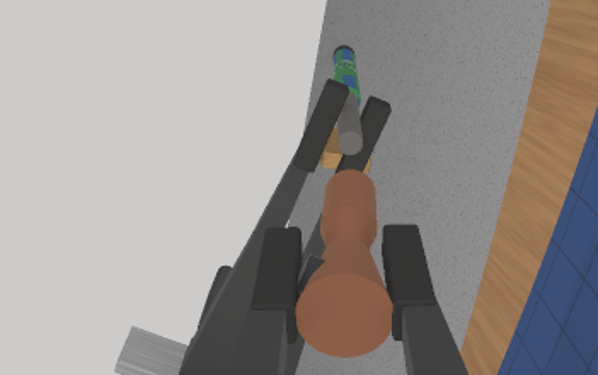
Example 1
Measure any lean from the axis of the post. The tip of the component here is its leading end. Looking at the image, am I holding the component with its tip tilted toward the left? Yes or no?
No
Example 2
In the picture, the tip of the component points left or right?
right
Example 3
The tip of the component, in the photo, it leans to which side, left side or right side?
right
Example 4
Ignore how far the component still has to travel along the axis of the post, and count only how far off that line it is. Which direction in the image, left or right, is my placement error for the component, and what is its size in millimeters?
Left, 0.8 mm
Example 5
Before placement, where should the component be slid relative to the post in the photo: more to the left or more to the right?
It should be slid more to the right.
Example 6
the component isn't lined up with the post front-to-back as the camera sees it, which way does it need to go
forward, toward the camera
